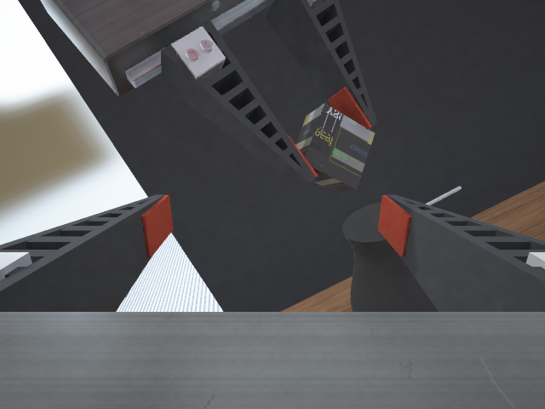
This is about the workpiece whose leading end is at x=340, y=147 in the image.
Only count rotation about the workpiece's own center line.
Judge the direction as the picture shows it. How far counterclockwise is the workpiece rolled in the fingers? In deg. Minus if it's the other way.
28

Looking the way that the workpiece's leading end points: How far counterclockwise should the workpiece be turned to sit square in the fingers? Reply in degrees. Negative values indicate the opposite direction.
28

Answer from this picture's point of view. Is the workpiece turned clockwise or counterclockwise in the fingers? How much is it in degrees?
counterclockwise, 28°
